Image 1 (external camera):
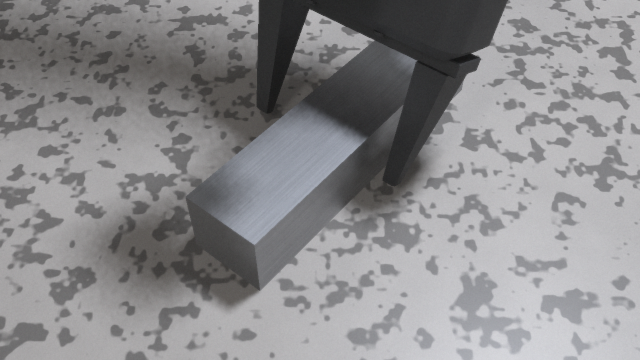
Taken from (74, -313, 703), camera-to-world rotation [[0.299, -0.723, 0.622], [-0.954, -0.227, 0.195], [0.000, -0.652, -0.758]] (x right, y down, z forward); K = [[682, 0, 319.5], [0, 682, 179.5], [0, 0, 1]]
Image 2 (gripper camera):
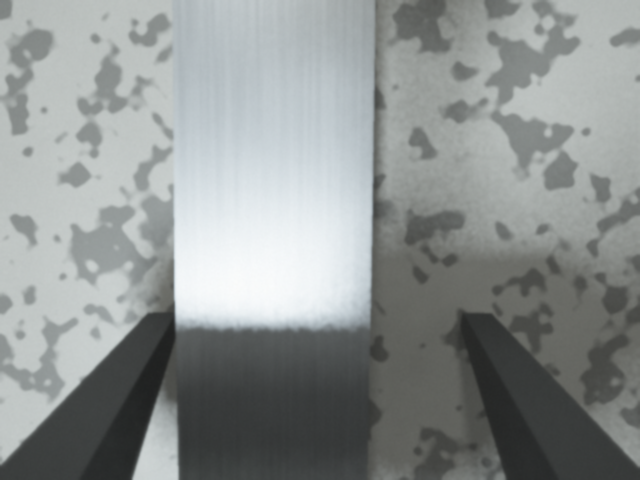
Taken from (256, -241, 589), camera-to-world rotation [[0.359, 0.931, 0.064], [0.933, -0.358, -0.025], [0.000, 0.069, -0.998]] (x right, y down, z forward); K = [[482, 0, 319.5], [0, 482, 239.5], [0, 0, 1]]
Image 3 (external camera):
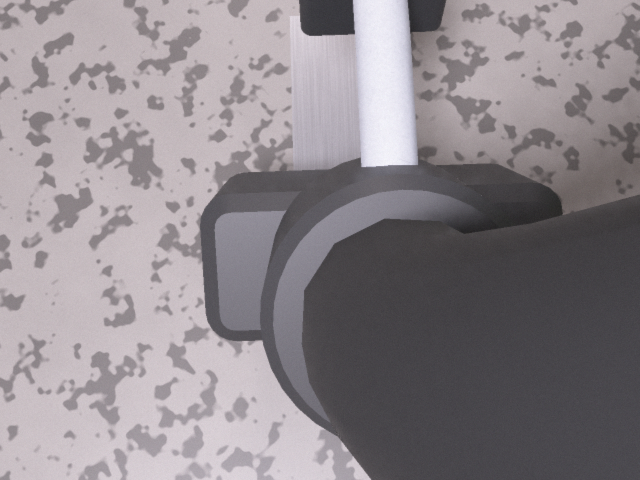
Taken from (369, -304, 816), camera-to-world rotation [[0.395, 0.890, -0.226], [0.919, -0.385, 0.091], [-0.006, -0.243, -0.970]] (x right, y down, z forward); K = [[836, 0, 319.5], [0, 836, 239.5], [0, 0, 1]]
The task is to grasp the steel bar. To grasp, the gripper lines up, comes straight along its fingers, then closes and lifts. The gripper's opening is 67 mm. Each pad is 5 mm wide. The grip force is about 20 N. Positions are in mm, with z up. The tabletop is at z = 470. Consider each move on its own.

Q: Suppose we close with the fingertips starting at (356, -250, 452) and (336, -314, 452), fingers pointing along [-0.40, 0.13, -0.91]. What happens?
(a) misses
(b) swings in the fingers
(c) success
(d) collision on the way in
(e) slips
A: d

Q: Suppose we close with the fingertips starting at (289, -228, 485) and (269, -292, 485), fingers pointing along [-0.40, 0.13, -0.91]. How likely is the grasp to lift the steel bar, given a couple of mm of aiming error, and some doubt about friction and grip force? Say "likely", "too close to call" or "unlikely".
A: likely

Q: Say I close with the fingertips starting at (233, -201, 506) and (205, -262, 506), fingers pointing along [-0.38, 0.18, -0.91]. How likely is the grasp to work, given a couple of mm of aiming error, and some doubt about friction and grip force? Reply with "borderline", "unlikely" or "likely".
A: unlikely

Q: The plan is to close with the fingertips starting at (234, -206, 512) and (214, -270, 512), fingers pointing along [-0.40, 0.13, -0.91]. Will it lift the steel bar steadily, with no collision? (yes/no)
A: no
